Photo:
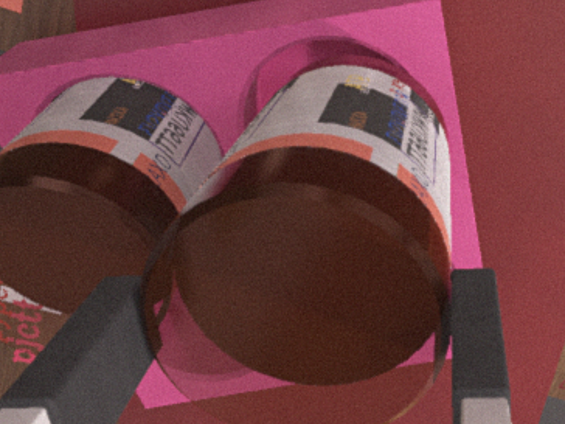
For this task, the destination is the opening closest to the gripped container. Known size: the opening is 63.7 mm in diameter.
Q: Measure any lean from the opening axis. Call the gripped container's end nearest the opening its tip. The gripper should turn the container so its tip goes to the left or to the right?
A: So the tip goes to the left.
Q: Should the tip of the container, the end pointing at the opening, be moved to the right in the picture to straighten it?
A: No
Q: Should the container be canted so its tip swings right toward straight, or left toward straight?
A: Left
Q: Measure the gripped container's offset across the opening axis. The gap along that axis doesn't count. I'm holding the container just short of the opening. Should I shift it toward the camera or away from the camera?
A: I should shift it away from the camera.
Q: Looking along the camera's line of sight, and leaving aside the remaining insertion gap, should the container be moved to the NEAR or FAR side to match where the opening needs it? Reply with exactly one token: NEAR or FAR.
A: FAR
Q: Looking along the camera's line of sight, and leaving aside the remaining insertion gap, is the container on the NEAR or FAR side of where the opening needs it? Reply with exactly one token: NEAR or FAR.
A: NEAR
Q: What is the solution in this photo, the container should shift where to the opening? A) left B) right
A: A
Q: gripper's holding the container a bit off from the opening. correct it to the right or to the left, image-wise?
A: to the left
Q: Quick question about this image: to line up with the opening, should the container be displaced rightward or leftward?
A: It should be displaced leftward.
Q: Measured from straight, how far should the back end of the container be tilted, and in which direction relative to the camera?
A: 5°, away from the camera
